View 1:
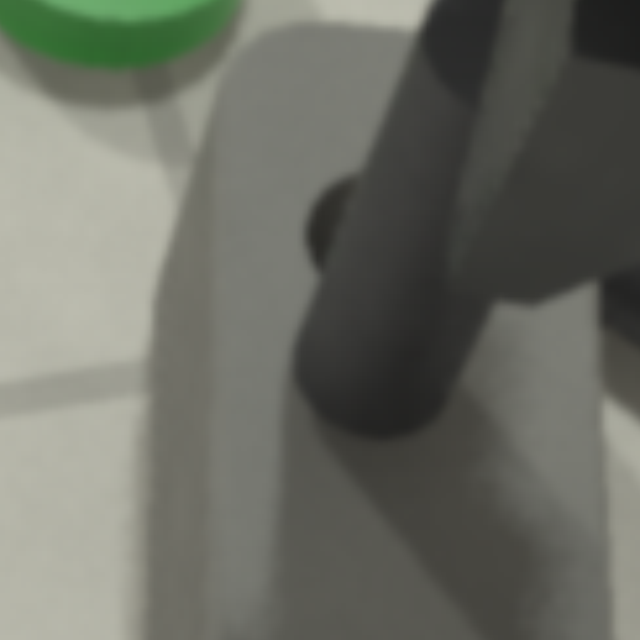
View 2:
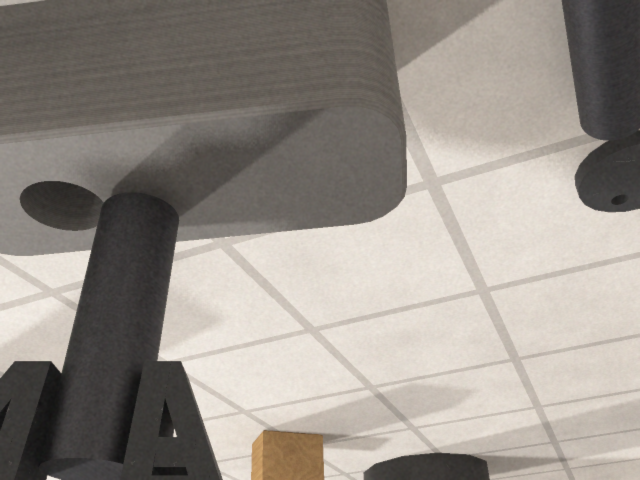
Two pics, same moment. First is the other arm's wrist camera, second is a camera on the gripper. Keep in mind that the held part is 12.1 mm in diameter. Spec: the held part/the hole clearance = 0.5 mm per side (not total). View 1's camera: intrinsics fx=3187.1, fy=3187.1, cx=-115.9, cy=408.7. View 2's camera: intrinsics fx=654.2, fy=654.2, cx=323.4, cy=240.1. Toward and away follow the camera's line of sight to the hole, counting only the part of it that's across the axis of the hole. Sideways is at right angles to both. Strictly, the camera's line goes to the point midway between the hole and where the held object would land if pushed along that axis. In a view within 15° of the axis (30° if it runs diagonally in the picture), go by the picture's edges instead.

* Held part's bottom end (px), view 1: [372, 368]
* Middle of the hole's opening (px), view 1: [390, 242]
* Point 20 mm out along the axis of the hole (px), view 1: [454, 96]
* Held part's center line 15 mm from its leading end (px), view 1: [421, 258]
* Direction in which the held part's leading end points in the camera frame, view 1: [-0.09, 0.50, 0.86]
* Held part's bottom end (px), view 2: [140, 216]
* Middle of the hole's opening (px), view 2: [64, 207]
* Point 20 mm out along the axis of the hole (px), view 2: [37, 319]
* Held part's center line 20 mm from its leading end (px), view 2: [118, 329]
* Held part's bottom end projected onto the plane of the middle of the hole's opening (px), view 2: [142, 206]
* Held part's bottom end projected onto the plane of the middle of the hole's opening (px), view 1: [366, 380]
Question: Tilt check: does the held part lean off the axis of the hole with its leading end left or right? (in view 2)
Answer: Right
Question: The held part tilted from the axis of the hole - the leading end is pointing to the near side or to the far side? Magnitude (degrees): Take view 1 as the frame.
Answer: Near side, 2 degrees
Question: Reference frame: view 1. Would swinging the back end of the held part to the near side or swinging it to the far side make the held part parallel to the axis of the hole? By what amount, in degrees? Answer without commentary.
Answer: Near side, 2 degrees
